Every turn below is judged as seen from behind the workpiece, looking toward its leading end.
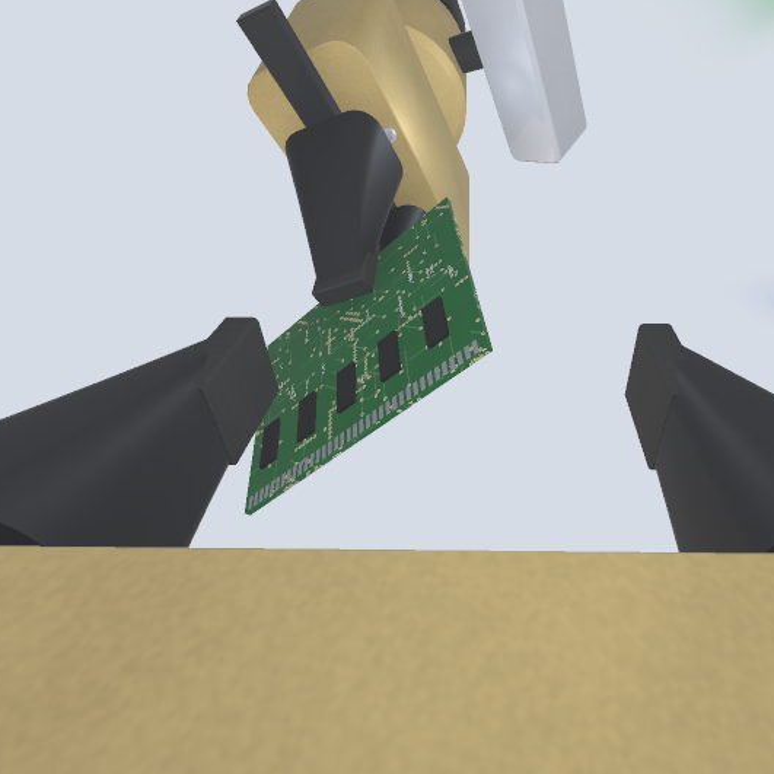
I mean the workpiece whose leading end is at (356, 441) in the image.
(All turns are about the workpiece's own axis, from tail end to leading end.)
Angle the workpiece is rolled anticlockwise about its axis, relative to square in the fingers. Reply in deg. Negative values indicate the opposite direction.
-16
